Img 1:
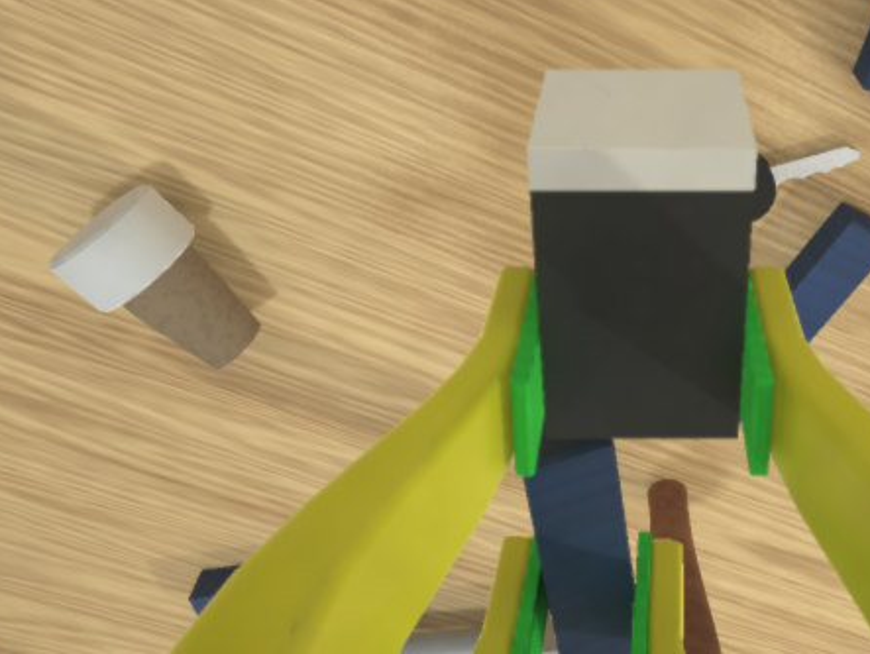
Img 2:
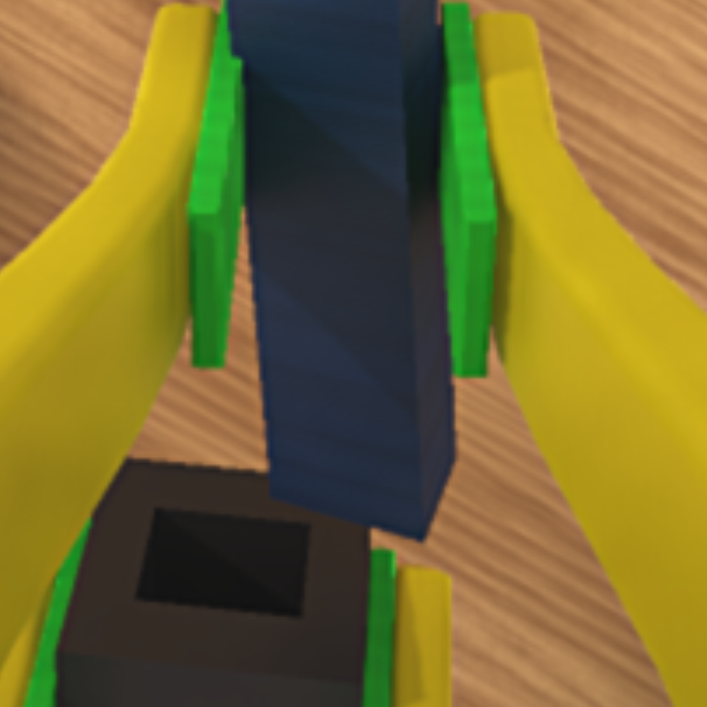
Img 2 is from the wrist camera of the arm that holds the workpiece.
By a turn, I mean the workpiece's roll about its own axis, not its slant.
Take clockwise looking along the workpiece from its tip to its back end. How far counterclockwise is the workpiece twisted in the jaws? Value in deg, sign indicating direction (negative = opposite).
20
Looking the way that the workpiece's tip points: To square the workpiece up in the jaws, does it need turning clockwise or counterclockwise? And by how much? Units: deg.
counterclockwise, 20°
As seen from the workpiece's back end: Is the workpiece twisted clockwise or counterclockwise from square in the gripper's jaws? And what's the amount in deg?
clockwise, 20°
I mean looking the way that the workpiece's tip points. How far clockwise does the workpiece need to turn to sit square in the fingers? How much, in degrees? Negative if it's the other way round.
-20
